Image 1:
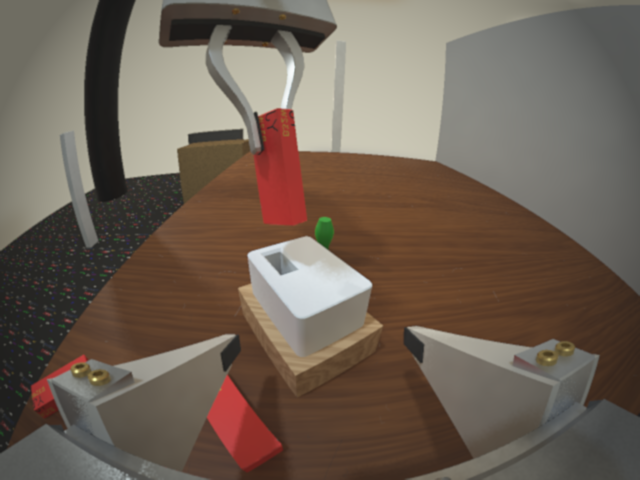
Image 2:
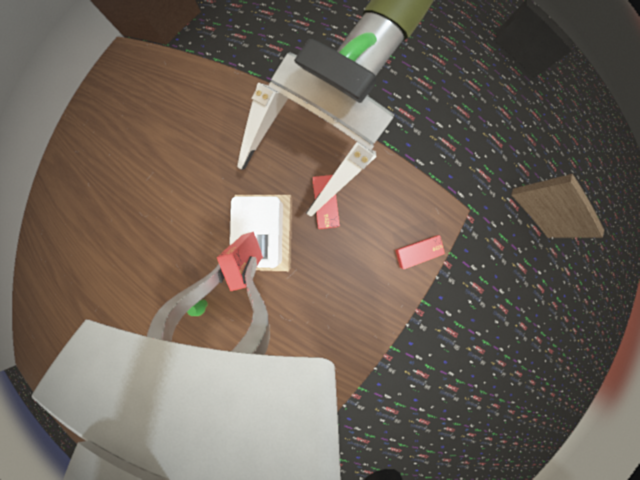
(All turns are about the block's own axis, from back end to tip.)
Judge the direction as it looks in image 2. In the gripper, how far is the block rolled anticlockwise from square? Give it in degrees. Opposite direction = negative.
17

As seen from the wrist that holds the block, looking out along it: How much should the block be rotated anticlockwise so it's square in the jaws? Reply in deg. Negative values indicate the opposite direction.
-17

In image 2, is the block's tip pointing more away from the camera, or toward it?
Away

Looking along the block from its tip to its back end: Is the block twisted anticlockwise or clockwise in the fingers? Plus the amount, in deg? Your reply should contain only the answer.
17 degrees clockwise
